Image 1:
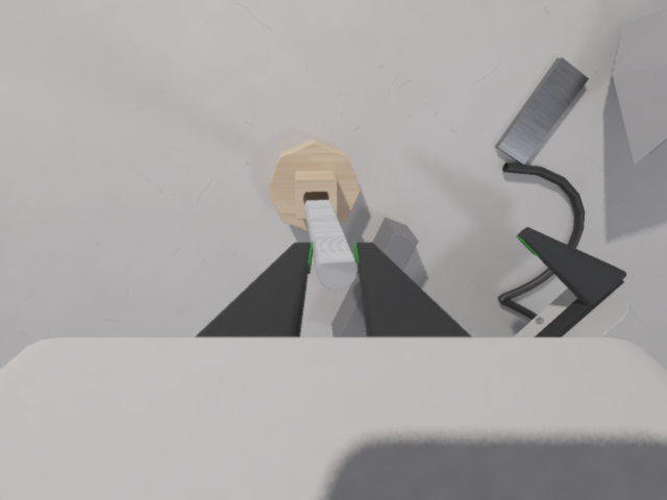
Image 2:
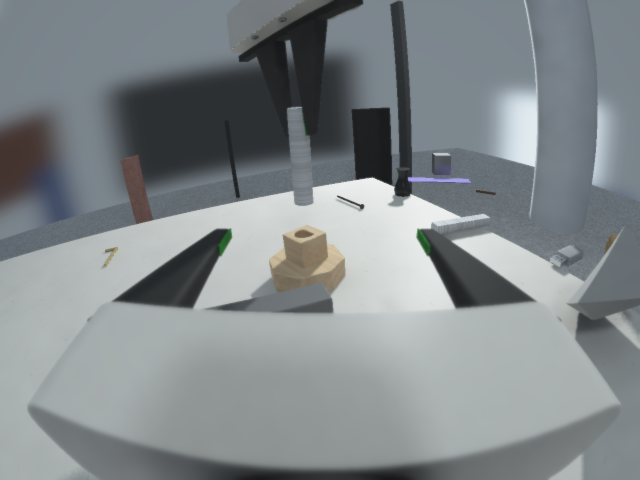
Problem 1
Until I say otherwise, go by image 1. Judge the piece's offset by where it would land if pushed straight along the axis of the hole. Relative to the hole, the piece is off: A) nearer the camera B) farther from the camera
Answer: A
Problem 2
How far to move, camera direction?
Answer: 3.0 mm away from the camera.
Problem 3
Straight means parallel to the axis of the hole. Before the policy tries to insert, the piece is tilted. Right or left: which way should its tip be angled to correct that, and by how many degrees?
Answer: Right, 3.3 degrees
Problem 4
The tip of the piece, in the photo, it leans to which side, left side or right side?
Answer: left
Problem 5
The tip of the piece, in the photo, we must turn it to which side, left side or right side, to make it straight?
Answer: right
